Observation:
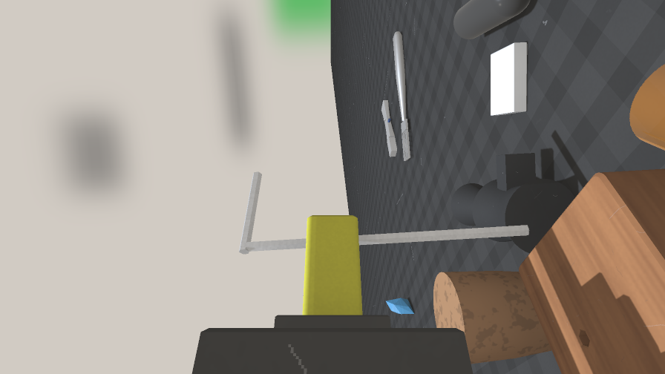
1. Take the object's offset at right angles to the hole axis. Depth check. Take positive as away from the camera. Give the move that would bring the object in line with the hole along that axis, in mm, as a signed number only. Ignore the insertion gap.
-8
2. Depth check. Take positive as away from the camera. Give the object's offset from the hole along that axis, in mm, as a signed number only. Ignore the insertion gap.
+8
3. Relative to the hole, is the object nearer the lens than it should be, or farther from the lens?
Farther
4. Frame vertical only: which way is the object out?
Toward the top
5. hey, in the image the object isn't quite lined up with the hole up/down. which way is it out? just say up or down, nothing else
up
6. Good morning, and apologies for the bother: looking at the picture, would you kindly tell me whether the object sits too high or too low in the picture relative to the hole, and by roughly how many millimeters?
Too high, by 28 mm
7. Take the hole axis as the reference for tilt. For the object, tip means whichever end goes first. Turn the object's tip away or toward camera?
away
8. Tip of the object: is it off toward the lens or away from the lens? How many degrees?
Toward the lens, 9°
